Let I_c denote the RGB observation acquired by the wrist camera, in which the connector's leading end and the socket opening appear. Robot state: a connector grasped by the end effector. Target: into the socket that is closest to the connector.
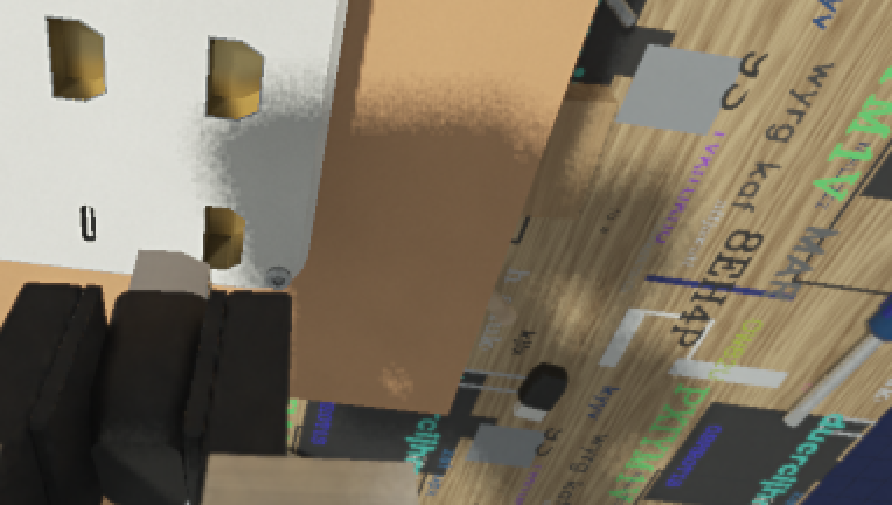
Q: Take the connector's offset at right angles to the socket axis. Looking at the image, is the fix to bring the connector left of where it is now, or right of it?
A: The fix is to bring it right.

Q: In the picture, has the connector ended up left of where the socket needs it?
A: Yes

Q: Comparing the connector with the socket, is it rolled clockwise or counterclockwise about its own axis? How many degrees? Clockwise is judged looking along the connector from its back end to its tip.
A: counterclockwise, 5°

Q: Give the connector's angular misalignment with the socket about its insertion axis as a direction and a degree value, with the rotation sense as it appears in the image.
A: anticlockwise 5 deg

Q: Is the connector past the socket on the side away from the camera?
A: Yes

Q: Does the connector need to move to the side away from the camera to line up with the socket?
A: No

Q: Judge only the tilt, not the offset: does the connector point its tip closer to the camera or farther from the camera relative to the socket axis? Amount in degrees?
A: closer, 7°

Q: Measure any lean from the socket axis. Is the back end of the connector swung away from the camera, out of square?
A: Yes
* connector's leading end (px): (179, 288)
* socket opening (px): (234, 81)
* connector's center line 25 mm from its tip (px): (147, 448)
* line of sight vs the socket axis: 24°
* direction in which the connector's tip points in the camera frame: [0.05, -0.75, 0.66]
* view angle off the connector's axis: 45°
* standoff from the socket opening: 5.1 cm
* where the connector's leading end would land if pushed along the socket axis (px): (219, 113)
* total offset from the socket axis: 0.7 cm
